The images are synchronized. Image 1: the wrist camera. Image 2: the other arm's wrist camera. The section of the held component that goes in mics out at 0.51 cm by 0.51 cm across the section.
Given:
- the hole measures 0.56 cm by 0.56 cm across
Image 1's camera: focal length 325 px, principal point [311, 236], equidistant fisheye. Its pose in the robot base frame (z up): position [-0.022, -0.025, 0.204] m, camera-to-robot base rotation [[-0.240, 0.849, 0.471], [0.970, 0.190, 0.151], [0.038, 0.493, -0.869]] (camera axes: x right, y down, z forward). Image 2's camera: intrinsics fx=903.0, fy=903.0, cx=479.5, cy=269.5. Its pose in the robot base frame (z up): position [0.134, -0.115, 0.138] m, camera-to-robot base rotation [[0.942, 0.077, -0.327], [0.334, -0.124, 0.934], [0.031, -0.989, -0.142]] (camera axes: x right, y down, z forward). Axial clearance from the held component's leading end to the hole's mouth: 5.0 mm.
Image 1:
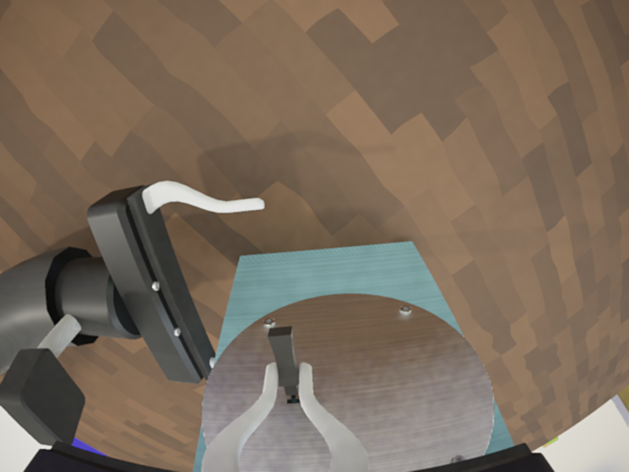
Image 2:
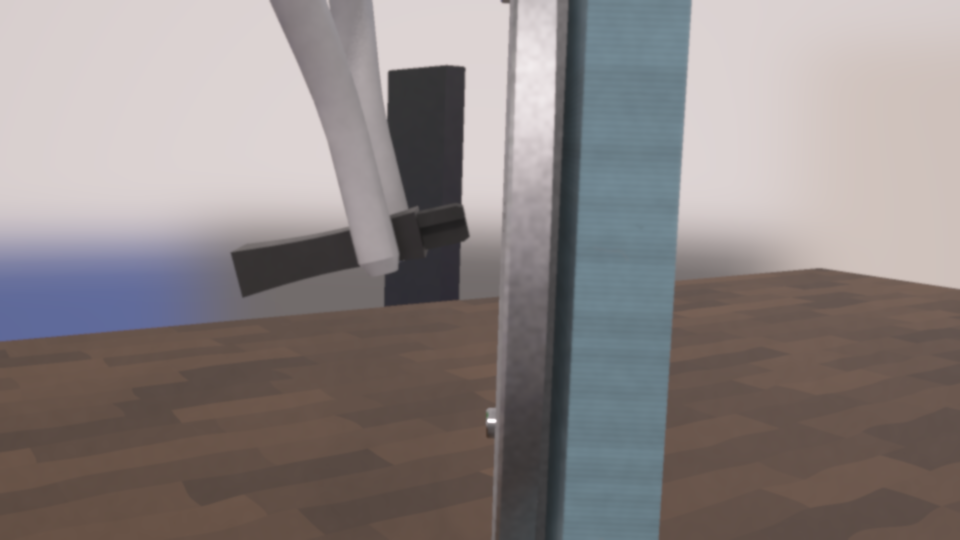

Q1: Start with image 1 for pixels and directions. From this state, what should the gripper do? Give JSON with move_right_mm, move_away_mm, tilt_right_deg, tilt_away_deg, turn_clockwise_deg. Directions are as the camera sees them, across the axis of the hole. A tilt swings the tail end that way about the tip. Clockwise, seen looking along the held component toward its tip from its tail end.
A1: {"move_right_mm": -0.2, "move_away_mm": 0.0, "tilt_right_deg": 0, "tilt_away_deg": -14, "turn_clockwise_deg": -1}
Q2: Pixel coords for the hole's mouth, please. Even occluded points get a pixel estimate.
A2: [293, 398]
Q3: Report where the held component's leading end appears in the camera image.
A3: [292, 391]
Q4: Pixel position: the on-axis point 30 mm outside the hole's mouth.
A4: [283, 354]
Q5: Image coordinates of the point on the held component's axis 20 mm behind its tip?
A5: [284, 354]
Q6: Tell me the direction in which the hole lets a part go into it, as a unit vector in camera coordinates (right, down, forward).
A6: [0.07, 0.87, 0.49]
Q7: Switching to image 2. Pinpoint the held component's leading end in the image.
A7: [466, 221]
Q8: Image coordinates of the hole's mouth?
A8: [504, 222]
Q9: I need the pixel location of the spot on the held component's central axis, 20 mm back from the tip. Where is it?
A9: [321, 253]
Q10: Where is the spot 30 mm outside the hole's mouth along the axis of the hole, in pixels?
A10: [281, 215]
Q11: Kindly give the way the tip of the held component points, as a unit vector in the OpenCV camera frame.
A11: [0.98, -0.21, -0.01]
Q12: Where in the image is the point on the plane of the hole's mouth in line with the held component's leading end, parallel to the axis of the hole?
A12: [504, 222]
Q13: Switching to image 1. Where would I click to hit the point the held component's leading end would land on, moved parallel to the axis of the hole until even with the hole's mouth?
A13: [293, 398]
